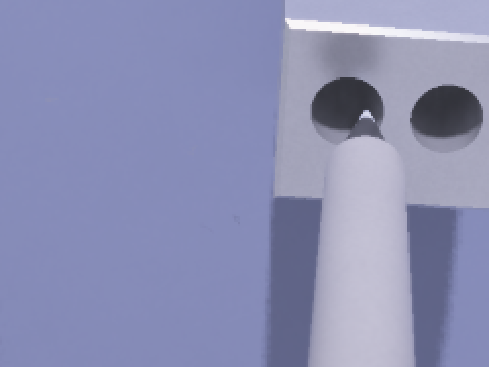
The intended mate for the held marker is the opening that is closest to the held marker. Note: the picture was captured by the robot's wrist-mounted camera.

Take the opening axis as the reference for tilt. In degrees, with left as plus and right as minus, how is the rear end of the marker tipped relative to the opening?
+4°
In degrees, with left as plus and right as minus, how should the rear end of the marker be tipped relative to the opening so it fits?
-4°
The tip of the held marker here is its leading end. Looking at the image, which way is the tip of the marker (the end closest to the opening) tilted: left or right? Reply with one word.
right
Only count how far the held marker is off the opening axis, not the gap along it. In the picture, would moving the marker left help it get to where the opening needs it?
Yes
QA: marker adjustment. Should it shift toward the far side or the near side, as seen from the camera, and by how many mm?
Far side, 1 mm
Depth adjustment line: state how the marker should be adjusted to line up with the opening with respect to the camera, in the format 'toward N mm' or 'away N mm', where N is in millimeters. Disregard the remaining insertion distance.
away 1 mm
